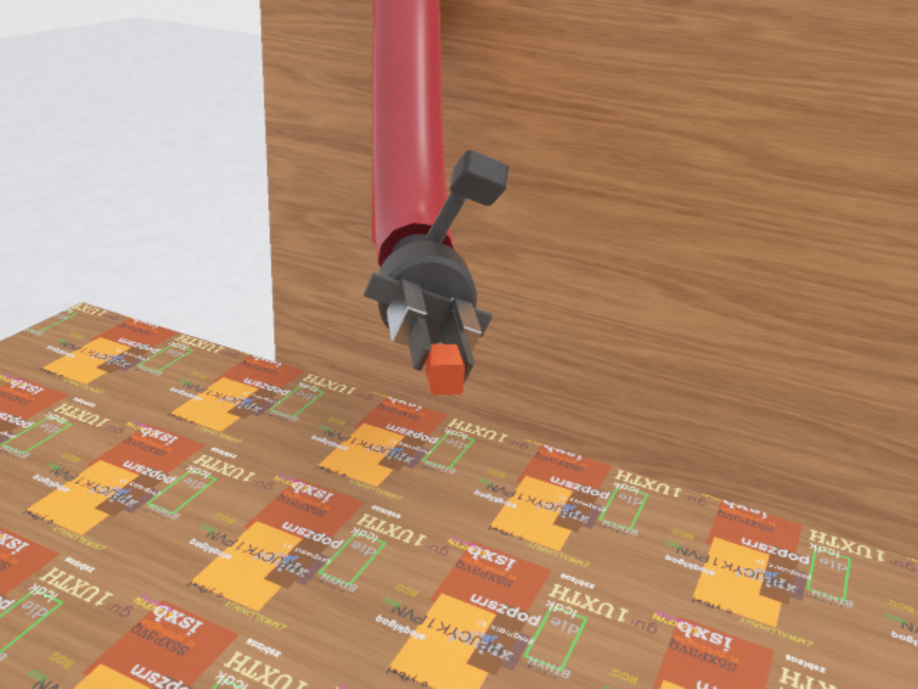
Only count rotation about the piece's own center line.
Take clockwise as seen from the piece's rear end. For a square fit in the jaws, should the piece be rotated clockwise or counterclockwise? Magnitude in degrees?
21 degrees counterclockwise
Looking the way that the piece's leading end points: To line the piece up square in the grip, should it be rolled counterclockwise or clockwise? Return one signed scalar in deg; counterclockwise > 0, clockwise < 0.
21
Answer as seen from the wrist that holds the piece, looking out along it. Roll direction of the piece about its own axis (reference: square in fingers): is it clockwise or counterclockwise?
clockwise
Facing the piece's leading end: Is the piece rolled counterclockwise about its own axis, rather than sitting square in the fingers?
yes
